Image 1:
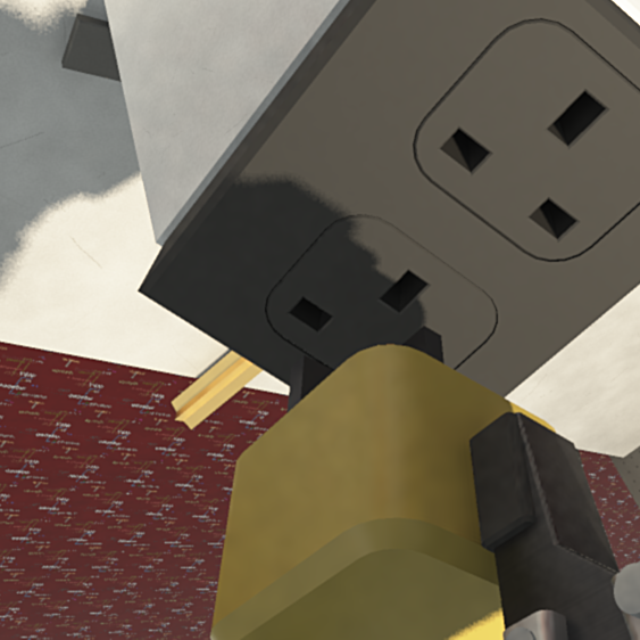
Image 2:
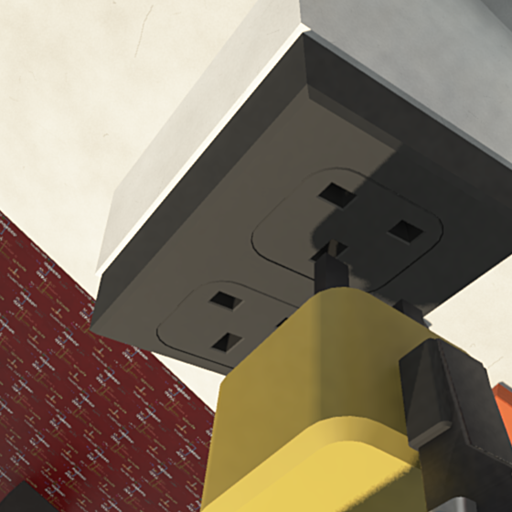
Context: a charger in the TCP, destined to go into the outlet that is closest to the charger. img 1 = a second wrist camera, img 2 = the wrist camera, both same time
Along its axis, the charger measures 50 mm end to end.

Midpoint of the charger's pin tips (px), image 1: (391, 363)
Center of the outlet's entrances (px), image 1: (380, 315)
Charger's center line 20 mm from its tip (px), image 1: (394, 455)
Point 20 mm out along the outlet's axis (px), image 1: (374, 379)
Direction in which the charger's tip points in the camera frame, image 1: [0.00, -0.63, 0.78]
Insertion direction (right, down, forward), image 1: [0.07, -0.50, 0.86]
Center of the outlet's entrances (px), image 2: (347, 237)
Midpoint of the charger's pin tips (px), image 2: (342, 309)
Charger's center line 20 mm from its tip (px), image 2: (345, 379)
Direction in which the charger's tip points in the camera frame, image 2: [0.00, -0.58, 0.81]
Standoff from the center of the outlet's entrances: 19.3 mm
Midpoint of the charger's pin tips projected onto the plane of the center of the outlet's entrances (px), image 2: (335, 246)
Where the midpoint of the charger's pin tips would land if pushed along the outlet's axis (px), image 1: (395, 303)
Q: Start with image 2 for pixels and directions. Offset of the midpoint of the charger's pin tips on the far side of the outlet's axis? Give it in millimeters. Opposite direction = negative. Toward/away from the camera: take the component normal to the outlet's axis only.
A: 3.0
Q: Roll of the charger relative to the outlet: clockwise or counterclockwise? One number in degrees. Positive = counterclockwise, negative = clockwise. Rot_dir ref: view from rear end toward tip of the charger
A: 0
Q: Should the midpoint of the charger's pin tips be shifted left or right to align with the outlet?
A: Right
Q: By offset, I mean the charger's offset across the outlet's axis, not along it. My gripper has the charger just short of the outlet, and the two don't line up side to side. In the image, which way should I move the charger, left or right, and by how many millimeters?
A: Right, 3.3 mm
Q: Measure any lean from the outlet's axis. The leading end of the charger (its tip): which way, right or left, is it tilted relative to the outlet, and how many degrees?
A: Right, 3°
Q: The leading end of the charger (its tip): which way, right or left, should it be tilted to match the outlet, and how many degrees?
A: Left, 3°
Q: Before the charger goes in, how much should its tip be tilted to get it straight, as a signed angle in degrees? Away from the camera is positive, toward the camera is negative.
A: -9°
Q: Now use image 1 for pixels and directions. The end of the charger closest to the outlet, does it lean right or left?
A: It leans left.
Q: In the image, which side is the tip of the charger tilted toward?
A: Left
